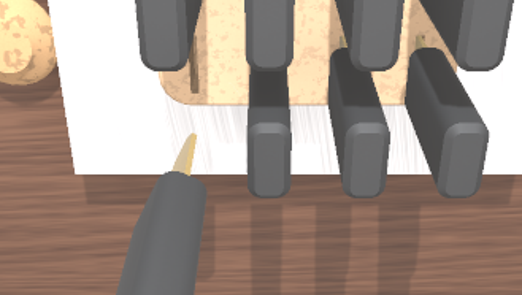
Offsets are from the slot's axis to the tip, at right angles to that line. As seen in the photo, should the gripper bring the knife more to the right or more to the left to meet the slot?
It should bring it more to the left.
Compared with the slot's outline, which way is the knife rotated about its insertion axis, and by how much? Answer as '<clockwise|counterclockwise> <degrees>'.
clockwise 26.9
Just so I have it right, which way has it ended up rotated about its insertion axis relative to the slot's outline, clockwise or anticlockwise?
Clockwise
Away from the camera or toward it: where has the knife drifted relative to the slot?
Toward it
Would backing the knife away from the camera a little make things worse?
No
